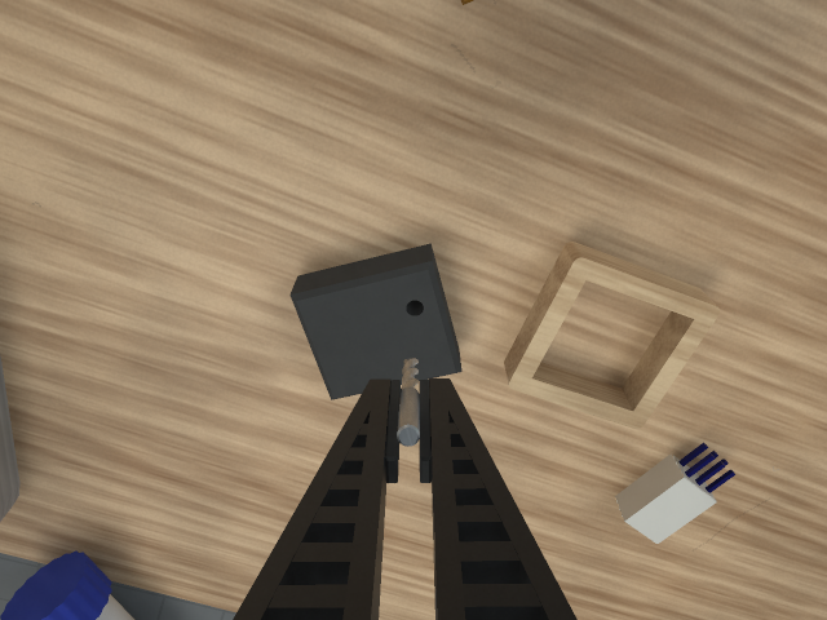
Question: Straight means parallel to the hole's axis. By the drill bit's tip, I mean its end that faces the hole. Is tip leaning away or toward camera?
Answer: away
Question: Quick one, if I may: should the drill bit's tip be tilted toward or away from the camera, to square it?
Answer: Toward
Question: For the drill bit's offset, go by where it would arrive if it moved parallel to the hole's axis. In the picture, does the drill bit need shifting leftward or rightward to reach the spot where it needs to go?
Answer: It needs shifting rightward.
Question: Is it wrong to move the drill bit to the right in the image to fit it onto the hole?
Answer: No
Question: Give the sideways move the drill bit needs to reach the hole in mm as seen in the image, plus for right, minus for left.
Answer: +0.9 mm
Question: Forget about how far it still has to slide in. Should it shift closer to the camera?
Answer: Yes
